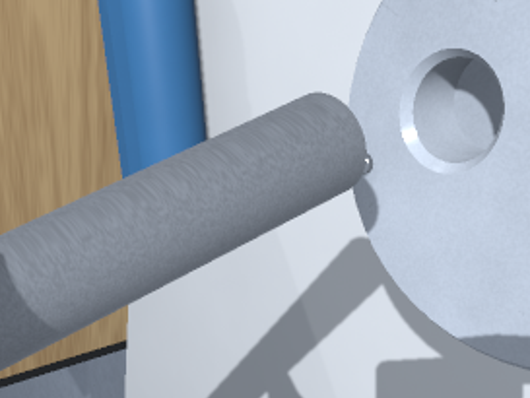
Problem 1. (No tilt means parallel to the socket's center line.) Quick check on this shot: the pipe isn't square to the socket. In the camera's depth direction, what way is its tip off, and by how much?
Away from the camera, 3°

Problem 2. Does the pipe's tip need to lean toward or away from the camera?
It needs to lean toward the camera.

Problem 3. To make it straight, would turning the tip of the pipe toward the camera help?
Yes

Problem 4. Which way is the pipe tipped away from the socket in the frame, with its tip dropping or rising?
rising

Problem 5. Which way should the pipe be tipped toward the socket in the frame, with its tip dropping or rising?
dropping
